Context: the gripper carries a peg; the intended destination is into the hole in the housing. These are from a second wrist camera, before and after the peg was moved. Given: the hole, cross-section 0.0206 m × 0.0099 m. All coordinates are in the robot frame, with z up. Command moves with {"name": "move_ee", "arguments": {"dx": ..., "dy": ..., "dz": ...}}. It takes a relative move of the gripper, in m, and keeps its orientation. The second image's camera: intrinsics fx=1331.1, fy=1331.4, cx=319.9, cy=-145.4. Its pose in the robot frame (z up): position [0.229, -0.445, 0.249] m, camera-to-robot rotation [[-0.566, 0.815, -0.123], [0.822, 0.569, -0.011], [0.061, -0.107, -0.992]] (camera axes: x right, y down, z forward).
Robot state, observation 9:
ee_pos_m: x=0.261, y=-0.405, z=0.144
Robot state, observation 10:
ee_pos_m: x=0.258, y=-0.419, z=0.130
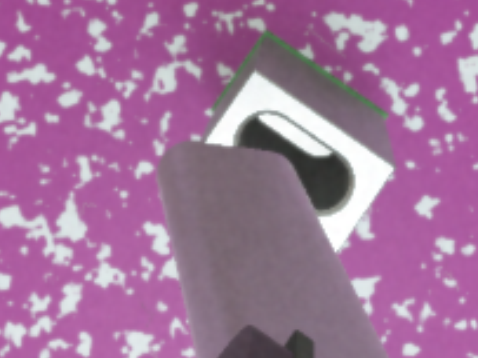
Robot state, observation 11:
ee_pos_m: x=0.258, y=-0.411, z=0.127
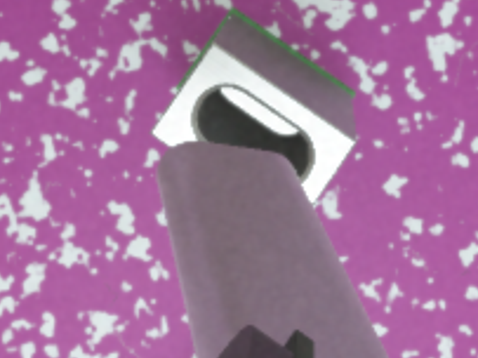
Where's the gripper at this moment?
x=0.258, y=-0.411, z=0.127
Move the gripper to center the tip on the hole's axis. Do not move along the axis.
{"name": "move_ee", "arguments": {"dx": -0.001, "dy": 0.002, "dz": 0.000}}
